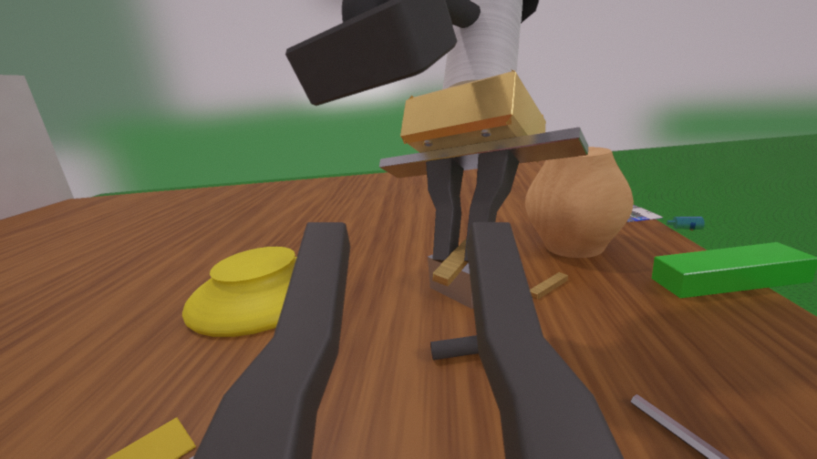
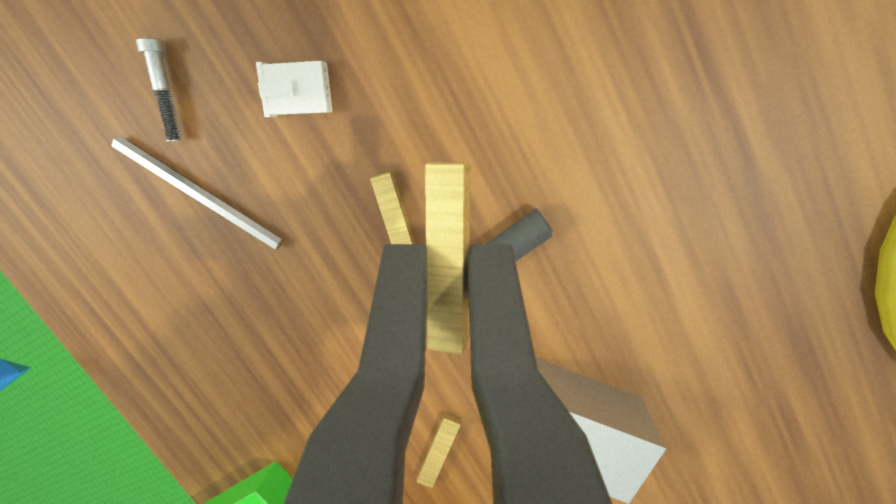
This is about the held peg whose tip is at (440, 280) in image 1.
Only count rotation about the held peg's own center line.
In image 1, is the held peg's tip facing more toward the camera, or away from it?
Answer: Toward
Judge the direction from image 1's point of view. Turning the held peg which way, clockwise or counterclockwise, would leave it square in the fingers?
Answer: Counterclockwise
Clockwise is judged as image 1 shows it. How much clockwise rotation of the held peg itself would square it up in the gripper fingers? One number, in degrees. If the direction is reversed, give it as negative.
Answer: -19.1
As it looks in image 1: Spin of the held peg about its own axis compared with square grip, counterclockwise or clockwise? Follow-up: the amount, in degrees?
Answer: Clockwise, 19.1°
